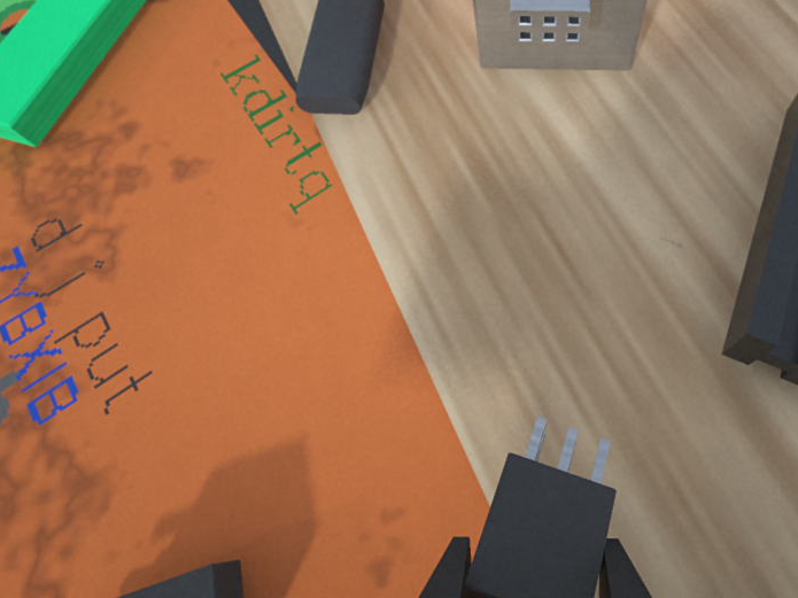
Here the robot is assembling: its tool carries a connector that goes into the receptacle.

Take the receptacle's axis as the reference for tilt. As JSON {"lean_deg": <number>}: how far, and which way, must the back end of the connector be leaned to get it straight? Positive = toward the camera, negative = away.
{"lean_deg": -16}
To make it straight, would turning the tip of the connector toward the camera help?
Yes
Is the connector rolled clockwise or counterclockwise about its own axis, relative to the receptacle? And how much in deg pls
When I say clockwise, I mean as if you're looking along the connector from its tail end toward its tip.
counterclockwise, 1 deg
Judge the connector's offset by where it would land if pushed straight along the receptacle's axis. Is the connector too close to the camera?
No.
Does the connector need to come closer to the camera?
Yes.
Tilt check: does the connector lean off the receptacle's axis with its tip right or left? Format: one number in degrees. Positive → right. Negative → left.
+16
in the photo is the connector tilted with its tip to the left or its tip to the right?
right
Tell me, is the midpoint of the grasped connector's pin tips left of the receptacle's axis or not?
no
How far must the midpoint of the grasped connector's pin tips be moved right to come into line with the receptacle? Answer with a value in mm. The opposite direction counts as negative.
-4.1
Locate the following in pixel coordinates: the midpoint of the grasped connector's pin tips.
(572, 436)
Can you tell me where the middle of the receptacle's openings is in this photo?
(549, 29)
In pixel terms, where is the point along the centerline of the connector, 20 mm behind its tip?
(534, 577)
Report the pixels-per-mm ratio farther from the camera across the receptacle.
3.1
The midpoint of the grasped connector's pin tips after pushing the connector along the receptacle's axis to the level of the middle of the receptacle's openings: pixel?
(568, 43)
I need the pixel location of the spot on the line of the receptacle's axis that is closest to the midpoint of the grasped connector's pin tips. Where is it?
(545, 432)
